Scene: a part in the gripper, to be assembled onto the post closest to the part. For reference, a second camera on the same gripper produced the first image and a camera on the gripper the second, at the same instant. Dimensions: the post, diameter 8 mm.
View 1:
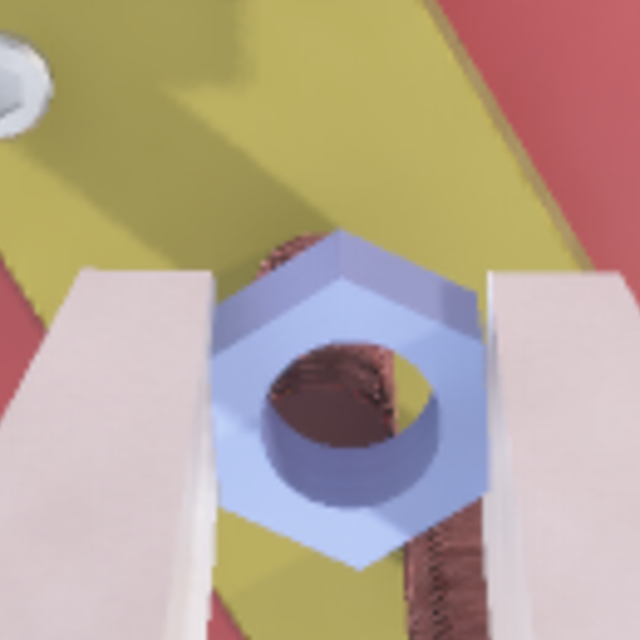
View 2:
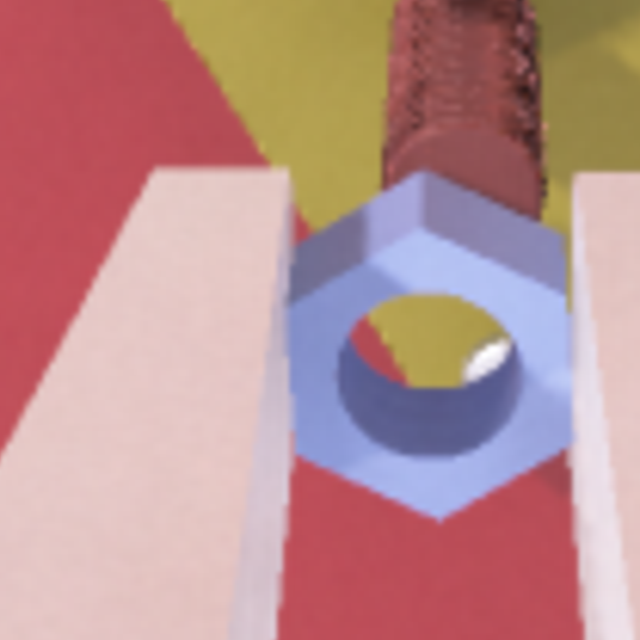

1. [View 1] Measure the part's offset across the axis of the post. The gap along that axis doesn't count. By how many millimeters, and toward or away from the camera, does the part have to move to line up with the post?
5.2 mm away from the camera.
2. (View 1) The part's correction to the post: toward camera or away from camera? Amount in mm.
Away from camera, 5.2 mm.
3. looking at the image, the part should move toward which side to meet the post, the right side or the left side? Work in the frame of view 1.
the left side
